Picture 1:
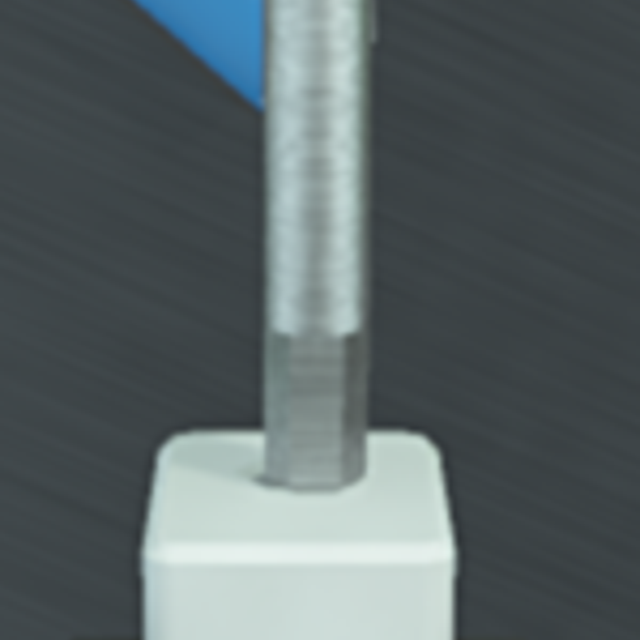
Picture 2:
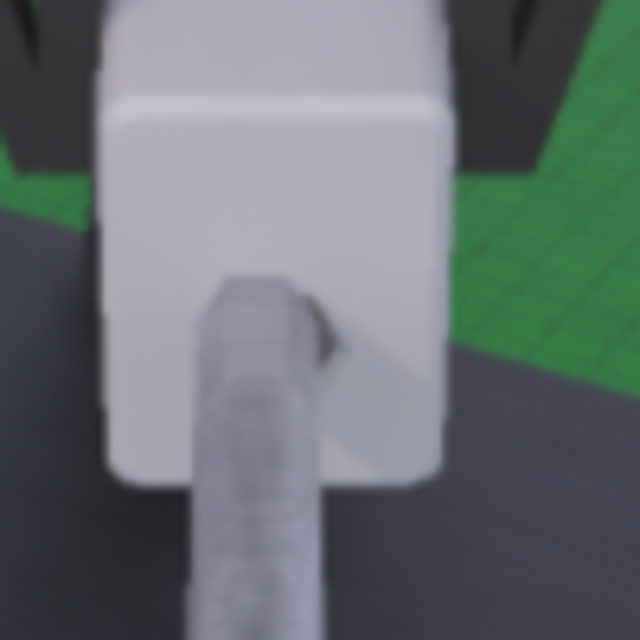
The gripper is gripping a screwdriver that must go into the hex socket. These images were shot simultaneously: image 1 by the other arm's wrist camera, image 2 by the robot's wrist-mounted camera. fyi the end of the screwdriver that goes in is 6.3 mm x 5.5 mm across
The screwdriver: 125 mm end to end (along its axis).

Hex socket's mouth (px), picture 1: (302, 471)
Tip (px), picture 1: (315, 481)
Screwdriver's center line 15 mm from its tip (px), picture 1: (316, 240)
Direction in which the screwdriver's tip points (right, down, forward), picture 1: [0.00, 0.92, 0.38]
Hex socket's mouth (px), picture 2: (271, 355)
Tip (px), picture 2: (256, 316)
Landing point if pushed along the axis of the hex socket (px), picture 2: (256, 314)
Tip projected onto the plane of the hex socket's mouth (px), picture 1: (315, 483)

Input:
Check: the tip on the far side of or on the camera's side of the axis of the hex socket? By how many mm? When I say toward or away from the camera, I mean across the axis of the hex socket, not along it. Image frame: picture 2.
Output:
2.6 mm to the camera's side

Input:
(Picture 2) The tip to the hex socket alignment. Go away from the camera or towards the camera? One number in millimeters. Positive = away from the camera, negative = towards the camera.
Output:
+2.6

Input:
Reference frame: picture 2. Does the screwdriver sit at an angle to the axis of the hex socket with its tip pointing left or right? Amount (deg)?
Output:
0 deg

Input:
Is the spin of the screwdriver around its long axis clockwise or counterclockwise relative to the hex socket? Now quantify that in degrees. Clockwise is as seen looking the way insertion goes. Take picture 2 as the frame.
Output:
0 deg

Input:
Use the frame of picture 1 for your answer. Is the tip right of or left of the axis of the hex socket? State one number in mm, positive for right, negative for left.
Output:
+0.8

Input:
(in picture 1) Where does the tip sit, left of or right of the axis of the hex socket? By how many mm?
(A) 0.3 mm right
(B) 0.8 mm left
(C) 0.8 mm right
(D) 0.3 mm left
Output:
C
